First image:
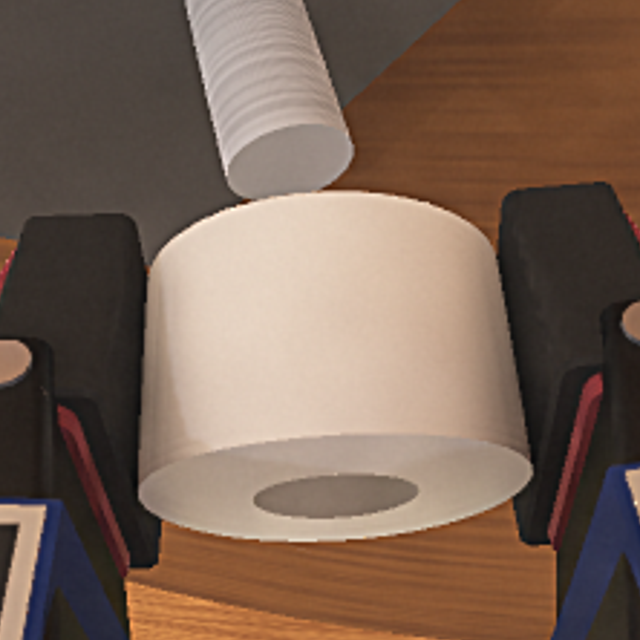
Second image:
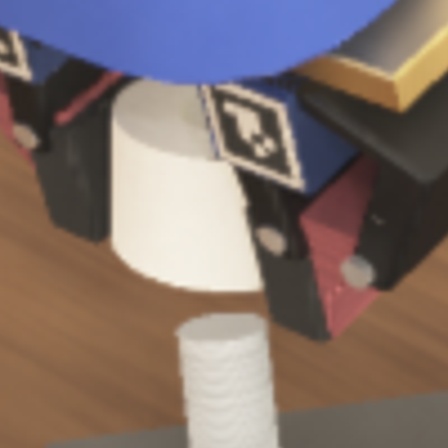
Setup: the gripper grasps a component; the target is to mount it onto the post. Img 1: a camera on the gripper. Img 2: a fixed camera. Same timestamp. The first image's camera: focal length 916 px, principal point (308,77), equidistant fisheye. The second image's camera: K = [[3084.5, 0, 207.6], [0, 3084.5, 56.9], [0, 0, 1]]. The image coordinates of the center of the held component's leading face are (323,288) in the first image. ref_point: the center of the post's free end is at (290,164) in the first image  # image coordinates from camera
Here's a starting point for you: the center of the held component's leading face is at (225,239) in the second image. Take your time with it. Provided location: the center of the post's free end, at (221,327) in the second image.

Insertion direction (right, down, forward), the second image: [0.10, 0.97, 0.24]
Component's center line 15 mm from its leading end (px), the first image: (332,435)

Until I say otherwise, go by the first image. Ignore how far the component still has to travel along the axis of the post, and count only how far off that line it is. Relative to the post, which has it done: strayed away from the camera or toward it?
away

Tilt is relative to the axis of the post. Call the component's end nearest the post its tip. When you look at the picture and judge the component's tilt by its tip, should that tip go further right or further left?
The tip should go further left.

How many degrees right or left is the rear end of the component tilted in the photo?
11° left.
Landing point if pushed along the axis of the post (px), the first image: (291,179)
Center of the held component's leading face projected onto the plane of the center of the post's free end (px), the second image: (233,322)
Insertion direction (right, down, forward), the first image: [-0.25, -0.75, 0.62]

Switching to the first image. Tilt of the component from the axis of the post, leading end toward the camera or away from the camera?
Away

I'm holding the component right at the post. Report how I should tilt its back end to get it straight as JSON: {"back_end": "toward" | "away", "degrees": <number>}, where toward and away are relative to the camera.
{"back_end": "away", "degrees": 4}
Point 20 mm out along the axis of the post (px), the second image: (208,199)
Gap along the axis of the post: 13.0 mm
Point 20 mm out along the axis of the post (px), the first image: (342,342)

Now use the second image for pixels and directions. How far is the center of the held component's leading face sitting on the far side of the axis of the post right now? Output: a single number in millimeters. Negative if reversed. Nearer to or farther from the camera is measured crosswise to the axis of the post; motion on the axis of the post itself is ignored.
+1.9

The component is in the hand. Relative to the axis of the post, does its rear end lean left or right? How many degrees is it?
Right, 6 degrees
